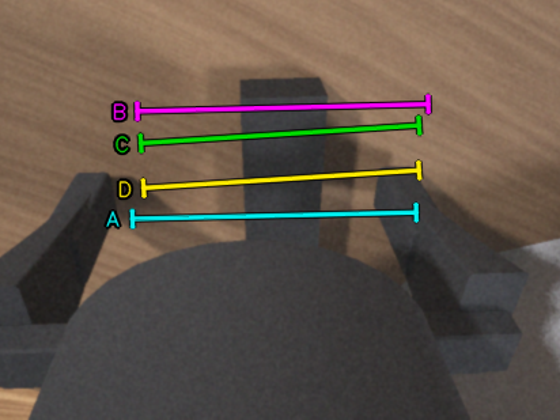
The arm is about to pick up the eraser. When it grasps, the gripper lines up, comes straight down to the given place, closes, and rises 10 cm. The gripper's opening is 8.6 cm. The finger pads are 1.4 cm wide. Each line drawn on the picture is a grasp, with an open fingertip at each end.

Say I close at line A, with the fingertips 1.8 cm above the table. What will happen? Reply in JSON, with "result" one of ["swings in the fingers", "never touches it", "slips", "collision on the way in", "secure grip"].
{"result": "never touches it"}
